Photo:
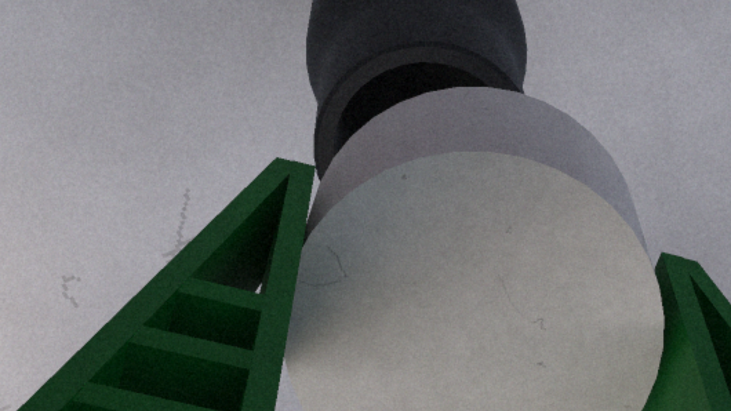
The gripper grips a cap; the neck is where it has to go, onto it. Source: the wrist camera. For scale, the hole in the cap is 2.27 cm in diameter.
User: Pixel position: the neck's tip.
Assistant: (425,150)

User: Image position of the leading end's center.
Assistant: (473,246)

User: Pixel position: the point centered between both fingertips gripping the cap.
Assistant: (474,261)

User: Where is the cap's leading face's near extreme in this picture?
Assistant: (455,86)

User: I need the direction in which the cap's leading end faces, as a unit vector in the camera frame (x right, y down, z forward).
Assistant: [0.00, -0.33, 0.95]

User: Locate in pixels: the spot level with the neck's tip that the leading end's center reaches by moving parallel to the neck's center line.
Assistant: (459,153)

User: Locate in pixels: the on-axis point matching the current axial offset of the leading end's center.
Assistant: (433,243)

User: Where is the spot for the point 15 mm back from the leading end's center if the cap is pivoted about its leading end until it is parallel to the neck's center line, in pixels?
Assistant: (485,326)

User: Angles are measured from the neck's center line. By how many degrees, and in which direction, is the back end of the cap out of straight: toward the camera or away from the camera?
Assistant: 3.1°, toward the camera

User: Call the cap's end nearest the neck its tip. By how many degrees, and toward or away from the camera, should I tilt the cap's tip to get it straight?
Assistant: 3.1 degrees, toward the camera.

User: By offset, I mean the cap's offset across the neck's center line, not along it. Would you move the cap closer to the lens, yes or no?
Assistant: Yes

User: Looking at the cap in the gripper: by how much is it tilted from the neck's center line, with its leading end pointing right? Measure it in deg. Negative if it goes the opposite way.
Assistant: 3.1

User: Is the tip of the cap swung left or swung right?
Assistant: It's swung right.

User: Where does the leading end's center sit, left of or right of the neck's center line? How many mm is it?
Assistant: Right, 3.2 mm

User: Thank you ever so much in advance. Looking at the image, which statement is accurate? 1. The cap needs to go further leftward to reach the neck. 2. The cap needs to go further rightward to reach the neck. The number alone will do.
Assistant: 1

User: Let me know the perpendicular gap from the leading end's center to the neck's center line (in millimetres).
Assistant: 3.3 mm
